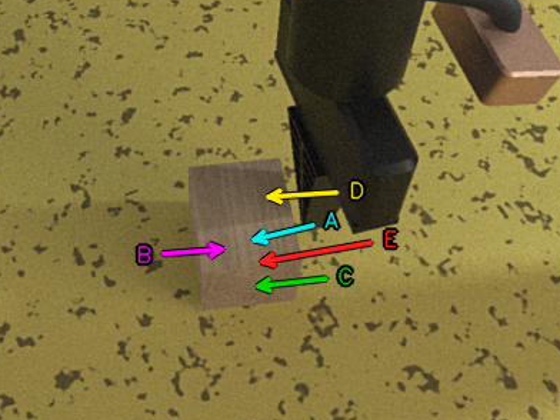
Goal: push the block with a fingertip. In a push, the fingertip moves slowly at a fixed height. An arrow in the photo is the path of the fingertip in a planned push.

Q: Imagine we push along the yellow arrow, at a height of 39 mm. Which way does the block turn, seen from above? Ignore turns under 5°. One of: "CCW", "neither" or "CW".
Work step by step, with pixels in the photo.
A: The push goes from (336, 192) to (268, 196).
In the photo, it goes mostly left.
The center of mass is at (241, 233). Projected to the push's height, it's at (242, 219).
The push's line passes above the center of mass.
Pushing left, above the center of mass, turns it counterclockwise.
Answer: CCW
